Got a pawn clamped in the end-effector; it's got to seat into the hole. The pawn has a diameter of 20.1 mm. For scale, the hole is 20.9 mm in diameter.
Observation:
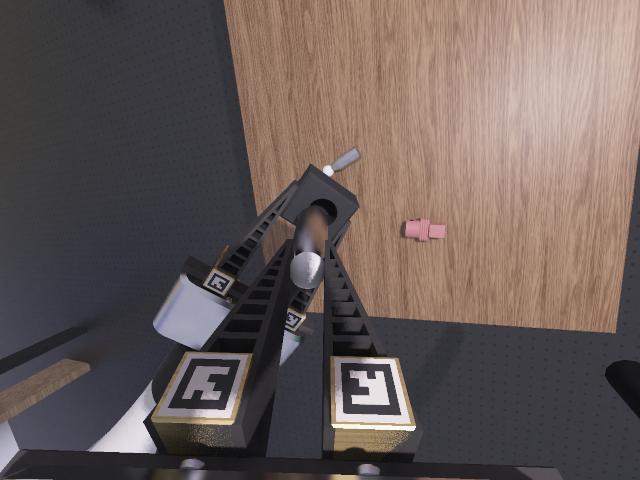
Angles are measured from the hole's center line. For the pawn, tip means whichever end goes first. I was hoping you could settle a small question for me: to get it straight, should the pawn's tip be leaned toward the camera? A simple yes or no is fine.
No
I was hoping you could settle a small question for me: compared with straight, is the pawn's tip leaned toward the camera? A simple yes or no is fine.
Yes
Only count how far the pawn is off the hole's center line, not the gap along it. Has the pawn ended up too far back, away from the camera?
Yes
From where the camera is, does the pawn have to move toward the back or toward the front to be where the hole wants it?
front
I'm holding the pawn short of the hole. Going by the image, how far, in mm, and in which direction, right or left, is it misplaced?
7 mm, left
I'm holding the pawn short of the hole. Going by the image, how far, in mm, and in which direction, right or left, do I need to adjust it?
7 mm, right
